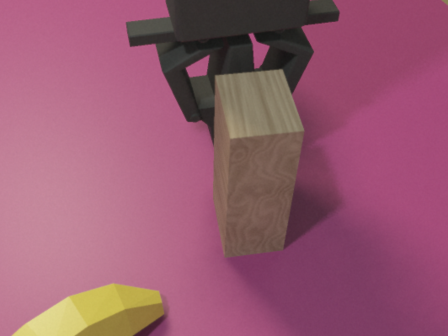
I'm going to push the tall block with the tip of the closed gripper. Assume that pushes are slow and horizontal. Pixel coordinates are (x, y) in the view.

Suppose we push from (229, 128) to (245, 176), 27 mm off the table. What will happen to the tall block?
It slides along with almost no turn.
